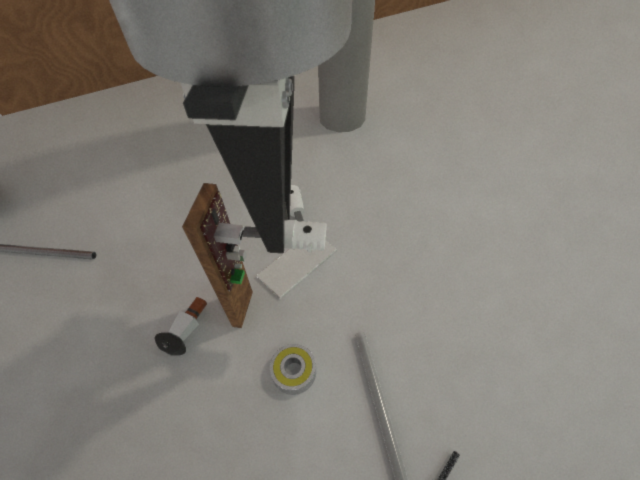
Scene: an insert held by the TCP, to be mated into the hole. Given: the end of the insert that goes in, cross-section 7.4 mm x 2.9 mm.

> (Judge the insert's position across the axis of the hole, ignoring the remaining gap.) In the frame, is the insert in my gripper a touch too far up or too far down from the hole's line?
up

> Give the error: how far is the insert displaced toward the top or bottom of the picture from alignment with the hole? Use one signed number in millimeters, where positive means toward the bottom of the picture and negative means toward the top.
-2.3 mm

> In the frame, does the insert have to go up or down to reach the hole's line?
It has to go down in the frame.

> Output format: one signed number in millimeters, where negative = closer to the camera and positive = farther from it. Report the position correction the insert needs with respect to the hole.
4.4

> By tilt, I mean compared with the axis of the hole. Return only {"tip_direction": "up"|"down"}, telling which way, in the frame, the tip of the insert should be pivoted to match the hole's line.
{"tip_direction": "up"}

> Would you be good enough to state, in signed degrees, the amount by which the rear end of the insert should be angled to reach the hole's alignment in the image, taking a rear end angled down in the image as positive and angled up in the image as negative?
+3°

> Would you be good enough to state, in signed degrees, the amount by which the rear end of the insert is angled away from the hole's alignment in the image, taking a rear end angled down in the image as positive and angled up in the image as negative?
-3°
